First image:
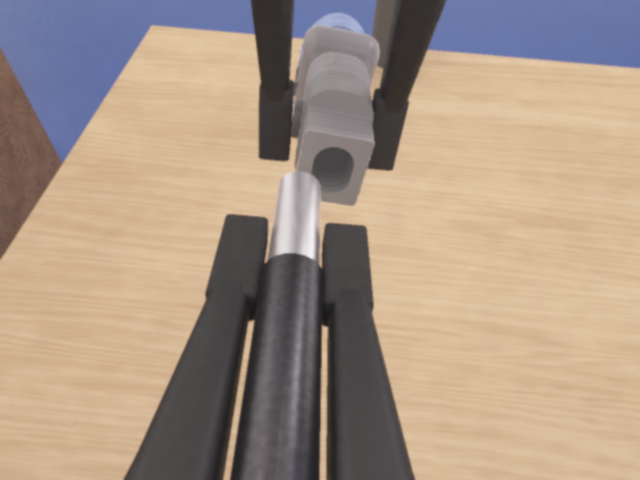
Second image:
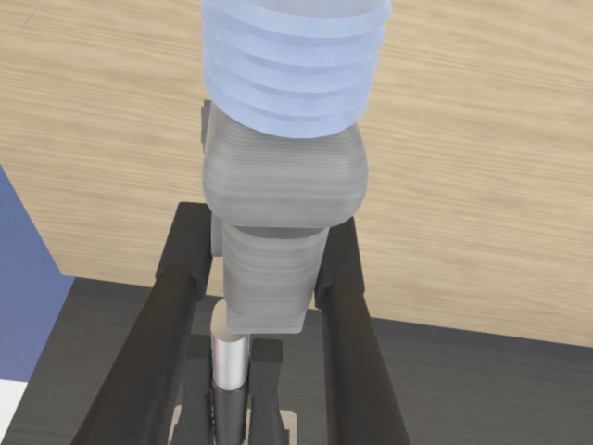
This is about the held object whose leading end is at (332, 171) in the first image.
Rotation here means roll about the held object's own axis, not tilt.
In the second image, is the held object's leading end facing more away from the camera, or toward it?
Away

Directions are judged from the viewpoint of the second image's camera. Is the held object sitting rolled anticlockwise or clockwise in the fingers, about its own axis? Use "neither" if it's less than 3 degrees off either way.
Anticlockwise
